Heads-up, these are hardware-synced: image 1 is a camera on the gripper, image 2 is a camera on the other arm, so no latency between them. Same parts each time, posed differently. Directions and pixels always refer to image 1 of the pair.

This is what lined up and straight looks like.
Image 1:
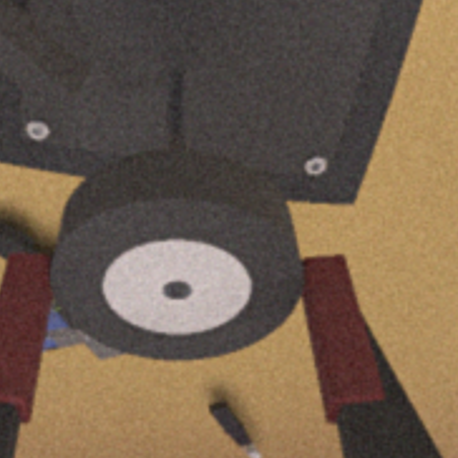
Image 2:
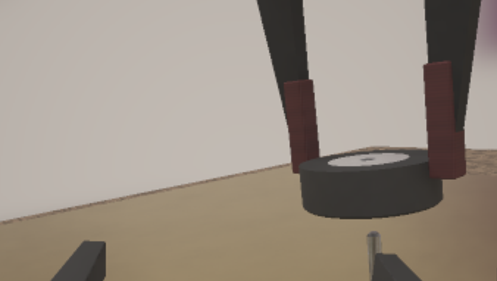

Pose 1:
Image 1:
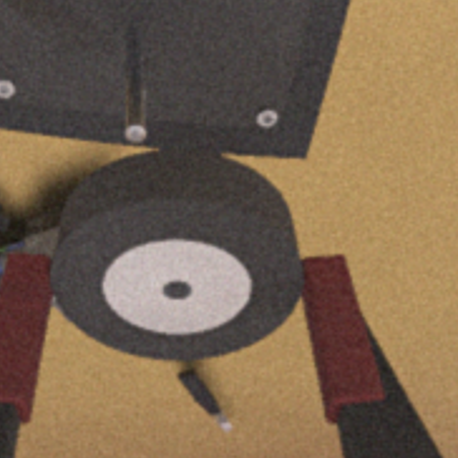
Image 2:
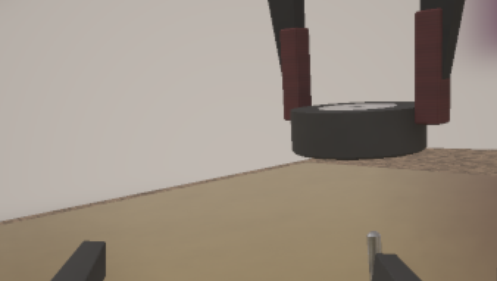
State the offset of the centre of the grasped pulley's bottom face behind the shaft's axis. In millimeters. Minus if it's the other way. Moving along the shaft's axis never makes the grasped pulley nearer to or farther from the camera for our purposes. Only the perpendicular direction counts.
5.5

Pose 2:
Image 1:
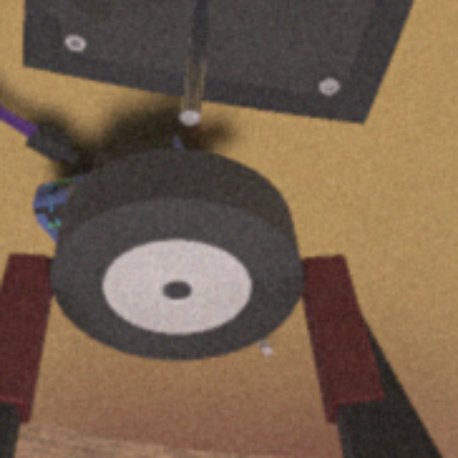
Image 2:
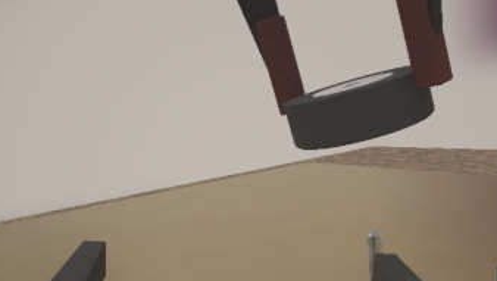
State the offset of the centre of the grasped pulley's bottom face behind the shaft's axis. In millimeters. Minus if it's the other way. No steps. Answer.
-1.1
